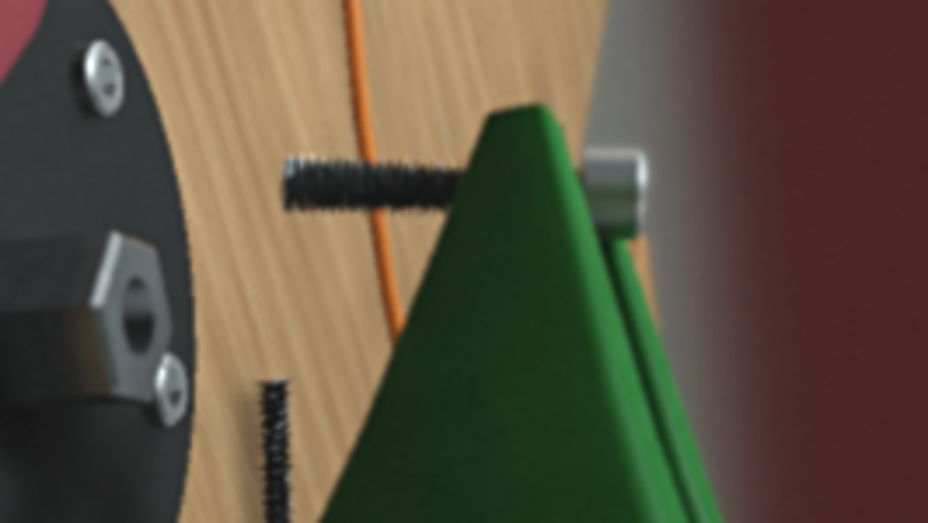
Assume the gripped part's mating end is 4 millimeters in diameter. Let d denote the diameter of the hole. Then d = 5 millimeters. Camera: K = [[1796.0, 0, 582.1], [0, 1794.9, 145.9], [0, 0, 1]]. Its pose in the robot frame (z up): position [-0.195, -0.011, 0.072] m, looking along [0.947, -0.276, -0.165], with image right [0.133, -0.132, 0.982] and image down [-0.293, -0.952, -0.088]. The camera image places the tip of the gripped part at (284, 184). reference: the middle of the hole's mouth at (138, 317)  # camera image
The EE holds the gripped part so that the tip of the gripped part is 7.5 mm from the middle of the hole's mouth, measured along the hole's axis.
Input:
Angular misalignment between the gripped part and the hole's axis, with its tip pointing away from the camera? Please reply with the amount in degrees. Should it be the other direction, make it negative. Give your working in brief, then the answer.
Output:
If it were straight, the gripped part would be seen about 71° from end-on
It's seen about 83° from end-on
Its rear end leans 83 - 71 = 12° farther from the camera, so its tip points closer to the camera
Answer: -12

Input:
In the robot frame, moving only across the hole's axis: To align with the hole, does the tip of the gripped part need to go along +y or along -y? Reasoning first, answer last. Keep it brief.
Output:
Move down in the image ≈ 7.7 mm, along [-0.32, -0.95, 0.00]
Move farther from the camera ≈ -7.8 mm, along [0.95, -0.32, 0.00]
y: 7.7 × -0.95 + -7.8 × -0.32 = -4.8 mm
Answer: -y

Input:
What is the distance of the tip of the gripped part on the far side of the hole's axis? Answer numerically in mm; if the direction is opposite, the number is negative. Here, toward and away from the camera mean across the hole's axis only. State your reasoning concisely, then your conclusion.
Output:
Tip at (284, 184), hole at (138, 317)
Gap along the axis ≈ 7.5 mm
Pushed straight in, it lands at (177, 193)
Its miss has a component of 48.4 px farther from the camera
Scale that way ≈ 6.24 px/mm
Offset = 48.4 / 6.24 = 7.8 mm
Answer: +7.8

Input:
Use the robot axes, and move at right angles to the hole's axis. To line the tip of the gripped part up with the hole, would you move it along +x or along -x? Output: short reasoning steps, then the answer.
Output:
Move down in the image ≈ 7.7 mm, along [-0.32, -0.95, 0.00]
Move farther from the camera ≈ -7.8 mm, along [0.95, -0.32, 0.00]
x: 7.7 × -0.32 + -7.8 × 0.95 = -9.9 mm
Answer: -x

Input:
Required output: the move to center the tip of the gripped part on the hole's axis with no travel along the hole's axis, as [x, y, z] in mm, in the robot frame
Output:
[-9.8, -4.8, 0.0]

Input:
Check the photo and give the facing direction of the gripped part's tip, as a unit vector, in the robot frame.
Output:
[-0.17, 0.17, -0.97]

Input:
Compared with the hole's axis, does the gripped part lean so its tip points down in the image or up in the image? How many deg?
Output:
up, 6 degrees

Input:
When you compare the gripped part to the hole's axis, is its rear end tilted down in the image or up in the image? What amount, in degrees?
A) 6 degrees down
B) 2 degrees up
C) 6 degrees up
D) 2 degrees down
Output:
A

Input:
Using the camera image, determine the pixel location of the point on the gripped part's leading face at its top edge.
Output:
(286, 154)

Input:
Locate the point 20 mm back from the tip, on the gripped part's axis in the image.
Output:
(587, 193)

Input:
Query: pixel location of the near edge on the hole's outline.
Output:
(121, 319)

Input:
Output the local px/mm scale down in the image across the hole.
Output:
16.1

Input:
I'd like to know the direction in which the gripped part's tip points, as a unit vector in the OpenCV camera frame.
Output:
[-1.00, -0.03, -0.04]
